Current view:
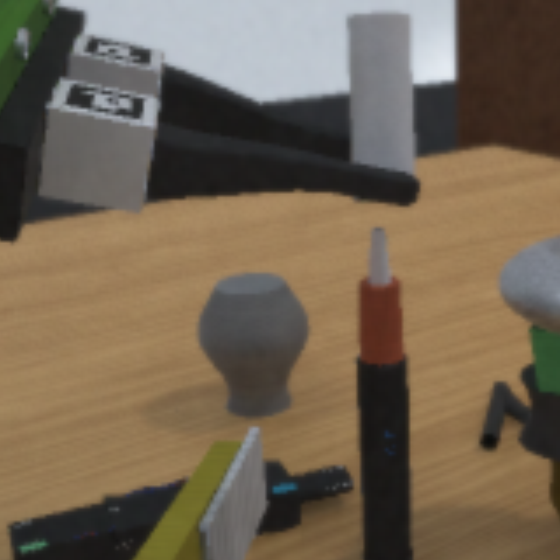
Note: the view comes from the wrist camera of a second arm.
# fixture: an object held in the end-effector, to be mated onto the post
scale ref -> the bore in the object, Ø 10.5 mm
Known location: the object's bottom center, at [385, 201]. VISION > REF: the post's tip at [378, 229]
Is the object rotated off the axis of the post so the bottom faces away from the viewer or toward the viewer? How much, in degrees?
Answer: toward, 10 degrees
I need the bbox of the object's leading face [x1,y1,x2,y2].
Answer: [354, 199, 415, 203]
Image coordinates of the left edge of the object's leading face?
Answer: [354, 202]
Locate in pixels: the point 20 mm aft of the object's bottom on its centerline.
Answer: [381, 99]
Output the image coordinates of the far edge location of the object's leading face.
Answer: [384, 199]
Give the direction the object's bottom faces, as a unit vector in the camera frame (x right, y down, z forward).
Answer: [0.03, 0.98, 0.17]
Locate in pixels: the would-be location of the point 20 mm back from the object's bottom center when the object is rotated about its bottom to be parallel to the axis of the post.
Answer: [382, 100]
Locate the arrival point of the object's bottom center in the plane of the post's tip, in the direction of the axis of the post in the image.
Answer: [385, 232]
